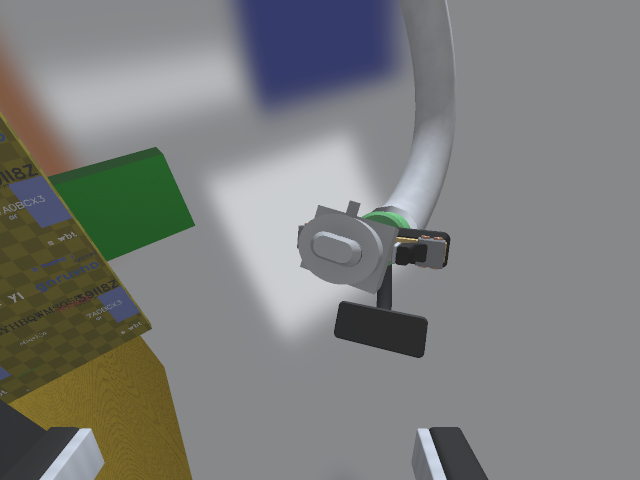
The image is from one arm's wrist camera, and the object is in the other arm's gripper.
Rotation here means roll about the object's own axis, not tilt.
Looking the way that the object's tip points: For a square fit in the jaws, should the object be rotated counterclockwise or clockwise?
clockwise
